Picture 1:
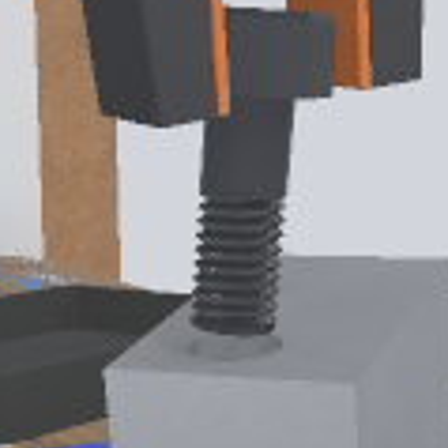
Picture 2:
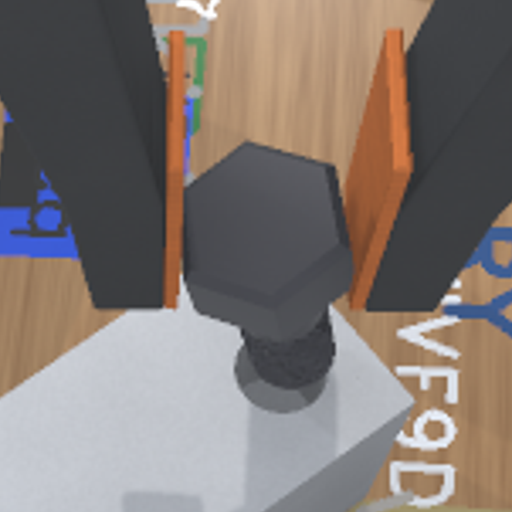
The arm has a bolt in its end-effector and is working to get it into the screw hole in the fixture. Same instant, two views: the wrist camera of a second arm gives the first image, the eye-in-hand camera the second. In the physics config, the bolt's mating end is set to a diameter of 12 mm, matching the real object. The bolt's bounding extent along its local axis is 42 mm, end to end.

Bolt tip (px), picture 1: [232, 327]
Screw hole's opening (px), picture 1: [235, 345]
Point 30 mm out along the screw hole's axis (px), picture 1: [219, 128]
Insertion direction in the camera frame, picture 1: [0.10, 0.95, 0.28]
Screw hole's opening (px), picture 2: [281, 369]
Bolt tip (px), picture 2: [292, 350]
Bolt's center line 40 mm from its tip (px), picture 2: [260, 226]
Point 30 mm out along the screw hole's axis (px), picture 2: [302, 283]
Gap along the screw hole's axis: 3.3 mm
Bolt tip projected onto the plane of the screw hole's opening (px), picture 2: [290, 359]
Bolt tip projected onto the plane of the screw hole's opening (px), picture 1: [234, 350]
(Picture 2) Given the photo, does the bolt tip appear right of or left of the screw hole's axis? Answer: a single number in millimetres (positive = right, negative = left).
0.9
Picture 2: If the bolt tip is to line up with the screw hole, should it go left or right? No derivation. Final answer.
Left
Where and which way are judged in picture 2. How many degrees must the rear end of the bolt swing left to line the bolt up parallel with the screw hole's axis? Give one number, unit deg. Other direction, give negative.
-10
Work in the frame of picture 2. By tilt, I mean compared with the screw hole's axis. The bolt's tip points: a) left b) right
b
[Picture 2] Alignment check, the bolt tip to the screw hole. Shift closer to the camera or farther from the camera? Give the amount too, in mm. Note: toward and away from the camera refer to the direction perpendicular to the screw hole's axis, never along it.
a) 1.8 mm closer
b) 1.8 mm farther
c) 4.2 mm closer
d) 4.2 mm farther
a
